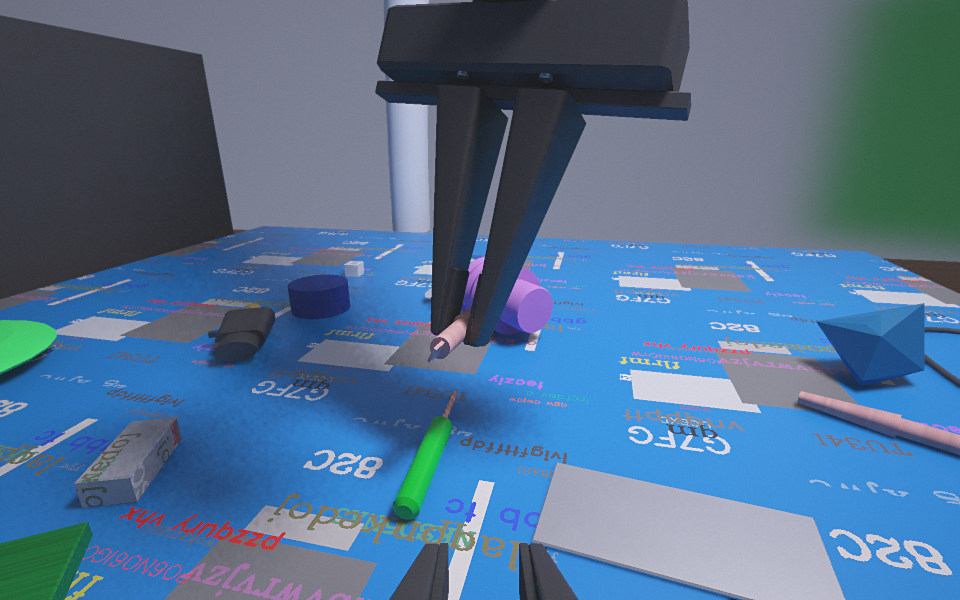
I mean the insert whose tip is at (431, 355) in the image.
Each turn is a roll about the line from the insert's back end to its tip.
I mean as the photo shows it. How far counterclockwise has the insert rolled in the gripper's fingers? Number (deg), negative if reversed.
-22
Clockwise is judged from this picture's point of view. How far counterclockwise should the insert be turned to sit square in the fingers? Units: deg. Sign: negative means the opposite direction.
22
